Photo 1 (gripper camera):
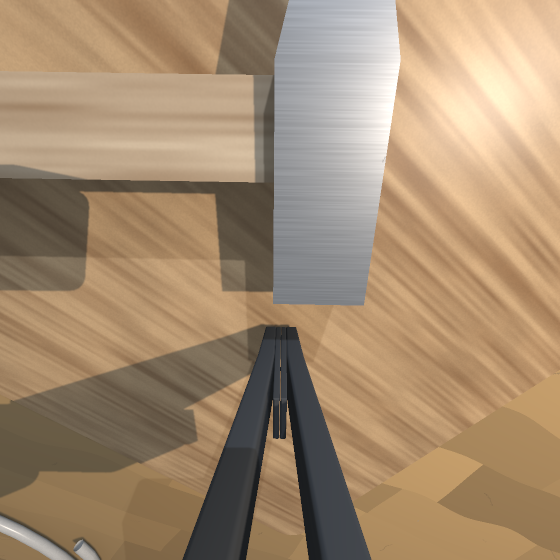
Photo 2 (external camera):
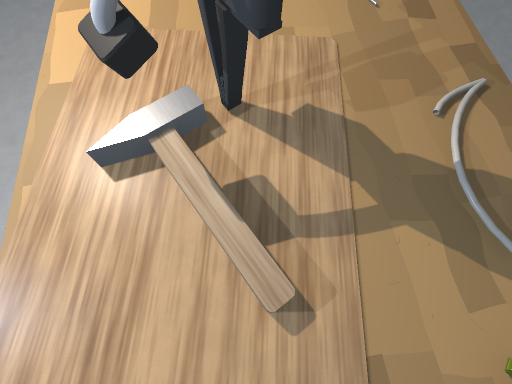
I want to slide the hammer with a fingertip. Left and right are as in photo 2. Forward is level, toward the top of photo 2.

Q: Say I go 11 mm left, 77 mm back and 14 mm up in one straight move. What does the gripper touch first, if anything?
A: Nothing
